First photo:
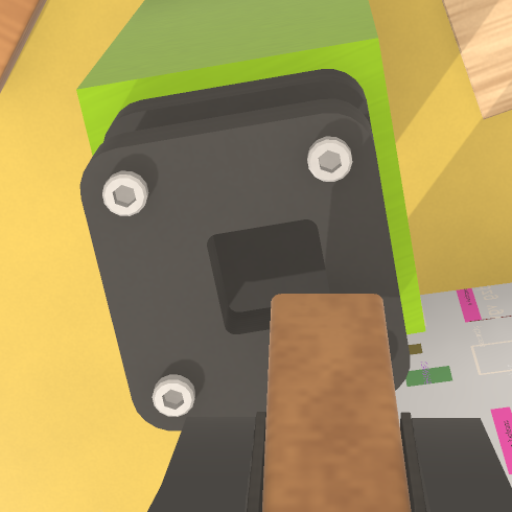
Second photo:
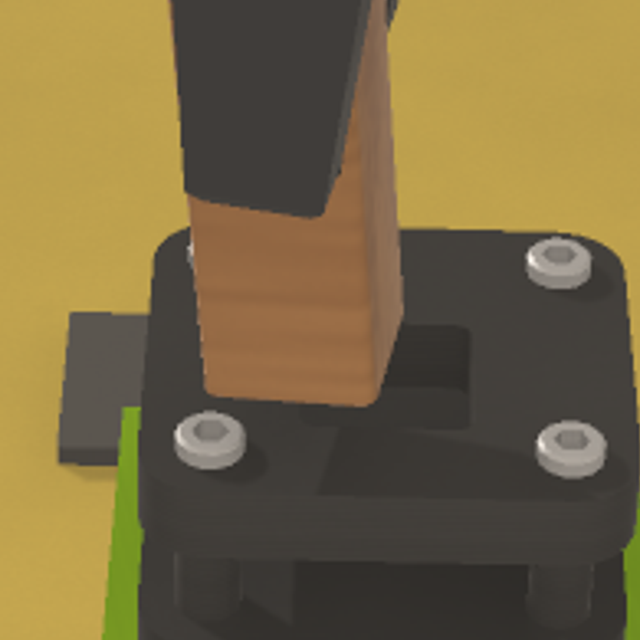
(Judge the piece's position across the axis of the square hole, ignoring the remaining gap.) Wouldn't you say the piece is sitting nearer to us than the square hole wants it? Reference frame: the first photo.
No

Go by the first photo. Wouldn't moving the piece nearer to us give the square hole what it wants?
Yes

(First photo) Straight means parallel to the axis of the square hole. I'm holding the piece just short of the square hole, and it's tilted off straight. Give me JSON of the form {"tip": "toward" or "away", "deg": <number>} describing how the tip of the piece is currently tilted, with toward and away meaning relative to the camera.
{"tip": "toward", "deg": 5}

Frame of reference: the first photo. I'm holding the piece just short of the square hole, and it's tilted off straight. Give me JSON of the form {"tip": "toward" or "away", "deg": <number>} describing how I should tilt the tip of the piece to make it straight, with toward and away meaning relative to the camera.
{"tip": "away", "deg": 5}

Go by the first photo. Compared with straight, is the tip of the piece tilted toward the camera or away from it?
The tip is tilted 5° toward the camera.

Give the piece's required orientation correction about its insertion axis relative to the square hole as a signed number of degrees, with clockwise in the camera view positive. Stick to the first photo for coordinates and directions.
-10°

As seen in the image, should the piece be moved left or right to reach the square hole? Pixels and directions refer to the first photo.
Left
